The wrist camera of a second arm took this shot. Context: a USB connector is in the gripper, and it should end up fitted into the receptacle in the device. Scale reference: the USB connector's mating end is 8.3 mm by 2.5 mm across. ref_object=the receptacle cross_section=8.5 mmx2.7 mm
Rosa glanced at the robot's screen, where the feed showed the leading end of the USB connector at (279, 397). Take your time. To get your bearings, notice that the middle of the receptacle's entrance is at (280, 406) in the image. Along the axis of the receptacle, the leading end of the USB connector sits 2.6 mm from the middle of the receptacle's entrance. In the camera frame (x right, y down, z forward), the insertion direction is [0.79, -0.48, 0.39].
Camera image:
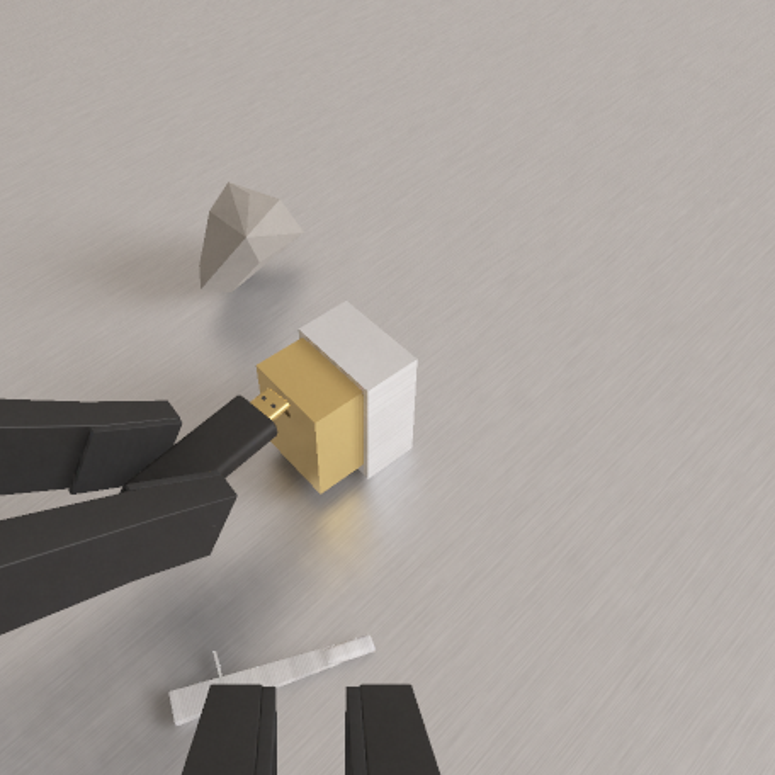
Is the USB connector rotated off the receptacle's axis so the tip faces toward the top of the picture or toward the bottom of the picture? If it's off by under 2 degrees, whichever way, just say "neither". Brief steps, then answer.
Tip at (279, 397)
30 mm back along its center line: (186, 472)
If it were straight, that would be at (177, 460)
The difference has a component of 14.4 px toward the bottom of the picture
At about 4.23 px/mm, that's 14.4 / 4.23 = 3.4 mm
Its back end leans asin(3.4 / 30) = 7° that way, so its tip points toward the top of the picture
Final answer: Up
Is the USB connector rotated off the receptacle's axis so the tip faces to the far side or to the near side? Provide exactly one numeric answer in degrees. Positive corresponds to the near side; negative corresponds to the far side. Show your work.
Tip at (279, 397)
30 mm back along its center line: (186, 472)
If it were straight, that would be at (177, 460)
The difference has a component of 0.3 px to the near side
At about 0.86 px/mm, that's 0.3 / 0.86 = 0.3 mm
Its back end leans asin(0.3 / 30) = 1° that way, so its tip points to the far side
Final answer: -1
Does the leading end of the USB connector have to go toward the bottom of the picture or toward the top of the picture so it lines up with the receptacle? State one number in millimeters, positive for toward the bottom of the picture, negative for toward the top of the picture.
2.2
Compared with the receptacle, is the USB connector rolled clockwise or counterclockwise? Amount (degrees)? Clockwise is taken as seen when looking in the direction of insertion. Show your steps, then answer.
Across its tip, its midline runs from (268, 388) to (290, 405)
Matched to the receptacle, that would run from (268, 388) to (290, 406)
So it's rolled about 1° counterclockwise
Final answer: Counterclockwise, 1 degree
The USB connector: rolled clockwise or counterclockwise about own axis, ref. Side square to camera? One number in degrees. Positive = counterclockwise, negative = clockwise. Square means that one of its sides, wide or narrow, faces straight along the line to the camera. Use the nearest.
34
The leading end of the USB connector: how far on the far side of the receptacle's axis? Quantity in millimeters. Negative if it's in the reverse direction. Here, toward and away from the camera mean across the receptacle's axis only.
-10.2
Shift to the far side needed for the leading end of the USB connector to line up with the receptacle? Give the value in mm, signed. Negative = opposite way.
10.2
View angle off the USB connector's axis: 70 degrees
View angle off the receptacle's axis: 71 degrees
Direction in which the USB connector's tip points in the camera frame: [0.72, -0.57, 0.41]
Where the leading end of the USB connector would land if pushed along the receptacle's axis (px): (287, 392)
